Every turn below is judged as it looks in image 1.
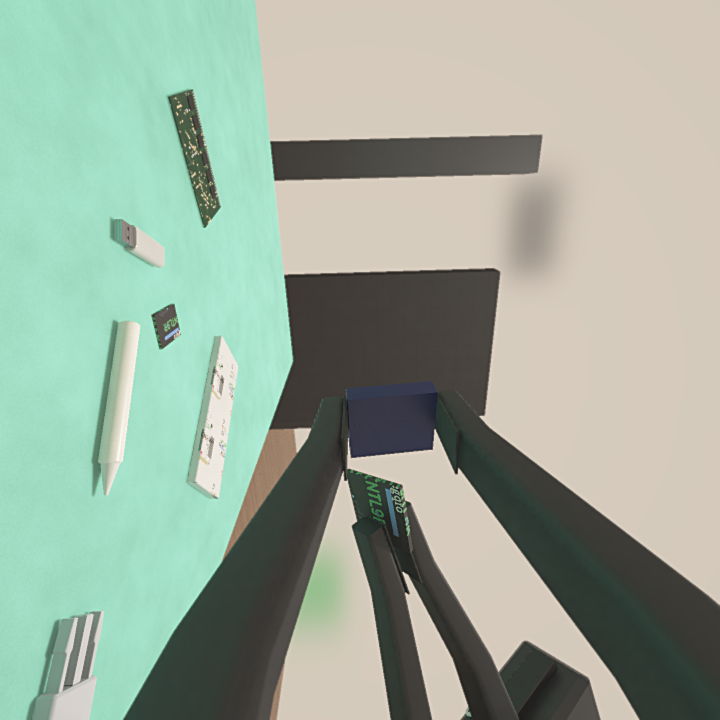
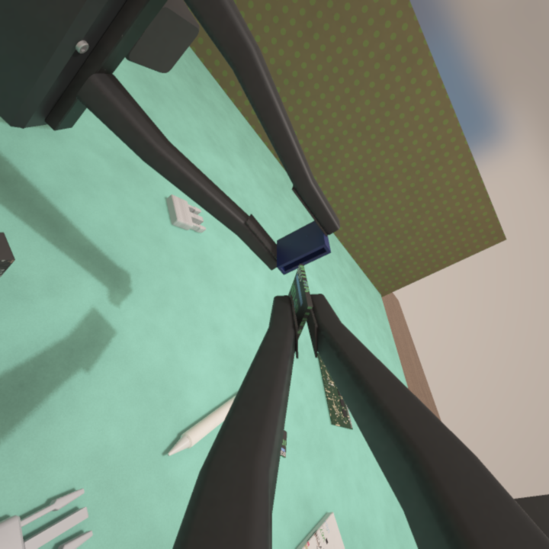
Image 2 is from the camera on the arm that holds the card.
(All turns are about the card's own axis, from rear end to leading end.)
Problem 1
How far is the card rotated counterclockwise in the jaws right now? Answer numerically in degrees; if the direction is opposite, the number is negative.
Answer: +18

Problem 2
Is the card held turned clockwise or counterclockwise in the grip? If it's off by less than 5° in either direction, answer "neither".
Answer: Counterclockwise
